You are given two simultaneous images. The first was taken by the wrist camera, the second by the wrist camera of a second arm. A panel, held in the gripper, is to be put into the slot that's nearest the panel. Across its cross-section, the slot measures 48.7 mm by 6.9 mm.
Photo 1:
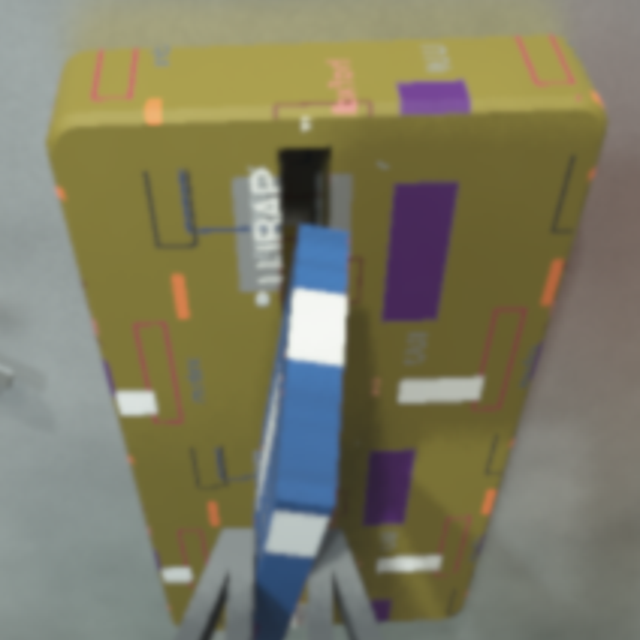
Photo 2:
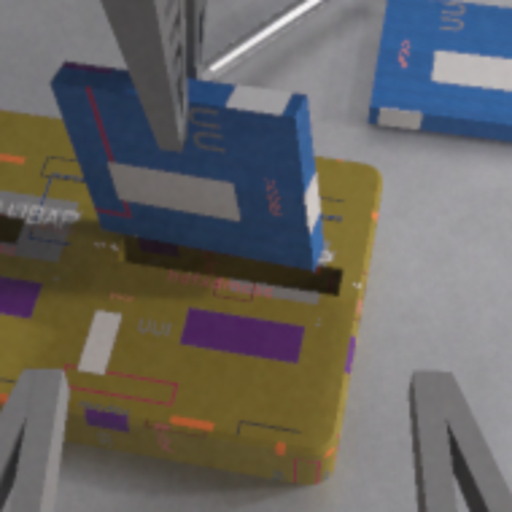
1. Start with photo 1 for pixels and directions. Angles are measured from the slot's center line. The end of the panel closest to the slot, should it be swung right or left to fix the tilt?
It should be swung left.
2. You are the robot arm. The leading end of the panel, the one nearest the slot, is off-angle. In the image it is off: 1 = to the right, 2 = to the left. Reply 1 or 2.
1
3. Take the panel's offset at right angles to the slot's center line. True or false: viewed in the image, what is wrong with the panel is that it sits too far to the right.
False
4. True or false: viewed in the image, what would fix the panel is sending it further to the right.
True
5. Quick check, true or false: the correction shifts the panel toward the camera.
True
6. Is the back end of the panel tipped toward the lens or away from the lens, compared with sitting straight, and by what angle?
Away from the lens, 8°
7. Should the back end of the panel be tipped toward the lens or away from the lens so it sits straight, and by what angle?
Toward the lens, 8°
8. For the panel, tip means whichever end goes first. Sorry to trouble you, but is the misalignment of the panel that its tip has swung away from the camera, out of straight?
No
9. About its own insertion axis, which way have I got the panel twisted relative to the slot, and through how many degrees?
Clockwise, through 8 degrees.
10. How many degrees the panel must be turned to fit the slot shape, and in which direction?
8° counterclockwise
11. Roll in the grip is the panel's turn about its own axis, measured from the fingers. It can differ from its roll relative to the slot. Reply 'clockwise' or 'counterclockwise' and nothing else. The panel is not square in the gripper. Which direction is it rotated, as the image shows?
clockwise
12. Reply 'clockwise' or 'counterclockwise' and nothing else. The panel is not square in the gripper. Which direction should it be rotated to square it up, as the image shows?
counterclockwise
